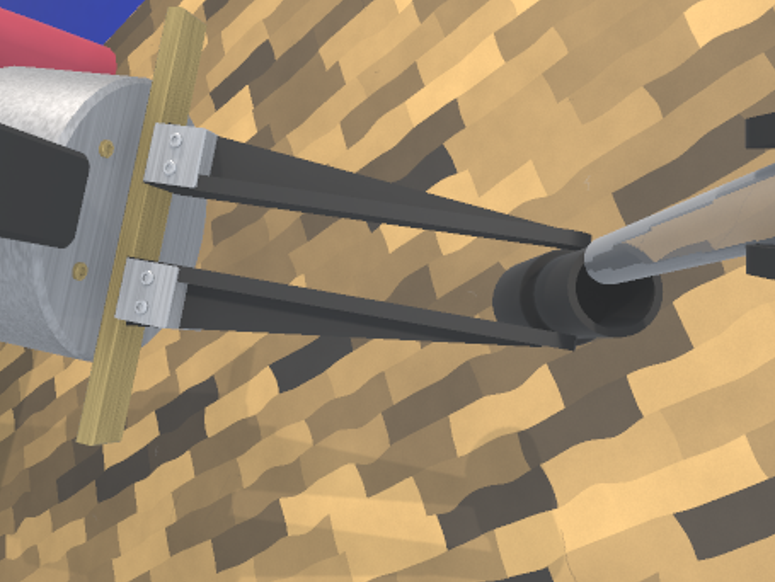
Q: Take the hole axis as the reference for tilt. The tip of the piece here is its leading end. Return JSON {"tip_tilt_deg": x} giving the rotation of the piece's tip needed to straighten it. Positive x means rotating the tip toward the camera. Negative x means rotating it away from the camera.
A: {"tip_tilt_deg": 3}

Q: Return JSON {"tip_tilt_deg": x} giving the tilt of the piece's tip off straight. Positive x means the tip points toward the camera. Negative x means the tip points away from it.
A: {"tip_tilt_deg": -3}

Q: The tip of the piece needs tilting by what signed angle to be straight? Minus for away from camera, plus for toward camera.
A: +3°

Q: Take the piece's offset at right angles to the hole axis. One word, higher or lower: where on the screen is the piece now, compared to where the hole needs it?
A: higher

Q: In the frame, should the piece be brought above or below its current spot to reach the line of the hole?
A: Below
